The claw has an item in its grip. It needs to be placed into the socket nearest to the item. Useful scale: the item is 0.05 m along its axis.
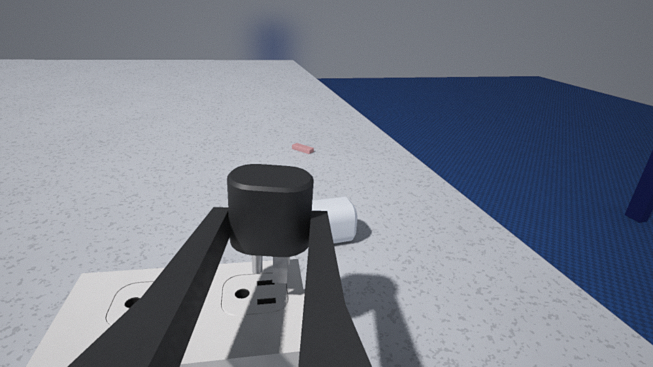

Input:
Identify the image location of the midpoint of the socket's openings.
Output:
(255, 292)
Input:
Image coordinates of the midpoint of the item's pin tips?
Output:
(270, 272)
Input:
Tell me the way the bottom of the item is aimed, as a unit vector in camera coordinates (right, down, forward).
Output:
[-0.07, 0.89, 0.45]
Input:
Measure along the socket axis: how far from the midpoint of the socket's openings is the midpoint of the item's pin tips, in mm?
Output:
11 mm
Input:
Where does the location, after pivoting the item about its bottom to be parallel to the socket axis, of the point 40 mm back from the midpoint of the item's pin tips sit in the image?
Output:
(268, 195)
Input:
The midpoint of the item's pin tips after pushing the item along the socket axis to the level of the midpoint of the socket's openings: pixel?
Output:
(270, 291)
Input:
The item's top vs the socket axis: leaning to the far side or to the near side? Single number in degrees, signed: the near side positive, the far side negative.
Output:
1
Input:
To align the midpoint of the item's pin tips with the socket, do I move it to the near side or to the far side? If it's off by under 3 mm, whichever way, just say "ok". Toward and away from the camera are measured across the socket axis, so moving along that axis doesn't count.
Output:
ok
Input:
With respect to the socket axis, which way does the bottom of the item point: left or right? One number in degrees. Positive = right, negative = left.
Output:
-1
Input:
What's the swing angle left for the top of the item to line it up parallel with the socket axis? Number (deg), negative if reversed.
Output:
1
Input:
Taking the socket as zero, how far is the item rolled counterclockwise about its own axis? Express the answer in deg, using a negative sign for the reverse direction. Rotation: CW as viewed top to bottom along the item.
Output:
-10
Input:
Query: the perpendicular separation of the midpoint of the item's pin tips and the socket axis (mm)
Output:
7 mm
